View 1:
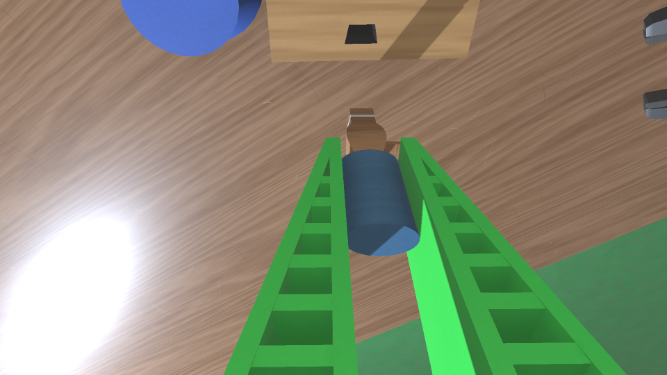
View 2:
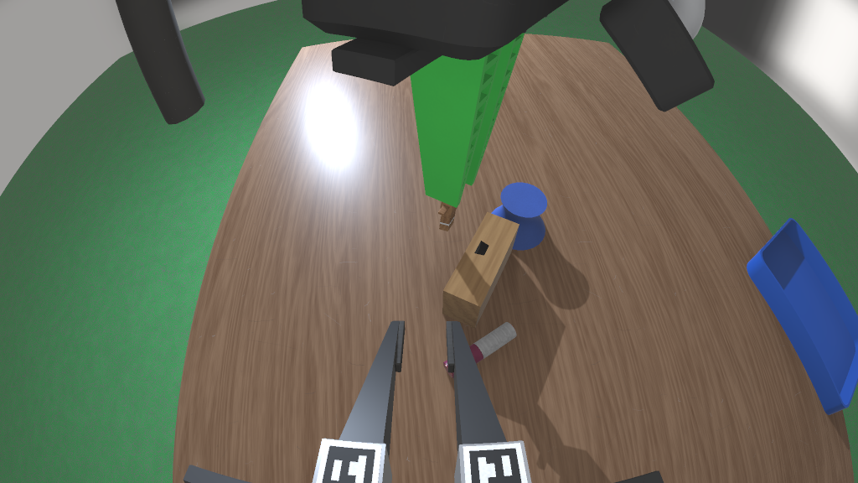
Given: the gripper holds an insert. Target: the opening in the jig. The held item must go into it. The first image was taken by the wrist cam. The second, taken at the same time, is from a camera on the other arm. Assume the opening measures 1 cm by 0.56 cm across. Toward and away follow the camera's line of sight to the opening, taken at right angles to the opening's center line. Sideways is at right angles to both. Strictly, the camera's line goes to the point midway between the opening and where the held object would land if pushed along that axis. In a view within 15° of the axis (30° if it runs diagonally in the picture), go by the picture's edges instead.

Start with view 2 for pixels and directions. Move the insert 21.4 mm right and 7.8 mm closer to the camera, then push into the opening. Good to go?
Not yet. Tilt the insert's rear end 5° left and 3° closer to the camera, pivoting on its leading end. Then make that move, and slide it straight in.
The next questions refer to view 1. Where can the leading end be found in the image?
[360, 115]
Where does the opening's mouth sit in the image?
[361, 34]
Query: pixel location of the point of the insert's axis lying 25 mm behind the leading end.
[367, 155]
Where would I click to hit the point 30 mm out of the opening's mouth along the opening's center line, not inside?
[379, 75]
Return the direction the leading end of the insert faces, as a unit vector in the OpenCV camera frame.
[-0.02, -0.58, 0.81]
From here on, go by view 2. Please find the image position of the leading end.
[446, 225]
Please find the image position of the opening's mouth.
[482, 248]
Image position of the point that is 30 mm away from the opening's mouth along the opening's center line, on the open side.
[488, 214]
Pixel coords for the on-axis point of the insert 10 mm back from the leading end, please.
[448, 213]
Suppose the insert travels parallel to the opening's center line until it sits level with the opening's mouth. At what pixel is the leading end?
[446, 234]
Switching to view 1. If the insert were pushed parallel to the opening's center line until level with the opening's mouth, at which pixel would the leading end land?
[357, 104]
